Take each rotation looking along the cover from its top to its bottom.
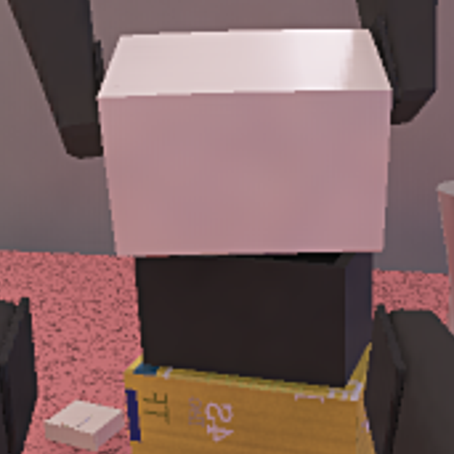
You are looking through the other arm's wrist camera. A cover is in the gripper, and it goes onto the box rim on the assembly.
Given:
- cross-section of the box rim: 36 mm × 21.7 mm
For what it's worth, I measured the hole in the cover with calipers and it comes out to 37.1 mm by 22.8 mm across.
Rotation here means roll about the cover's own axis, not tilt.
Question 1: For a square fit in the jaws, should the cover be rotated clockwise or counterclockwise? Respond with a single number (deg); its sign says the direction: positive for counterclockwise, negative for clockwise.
+10
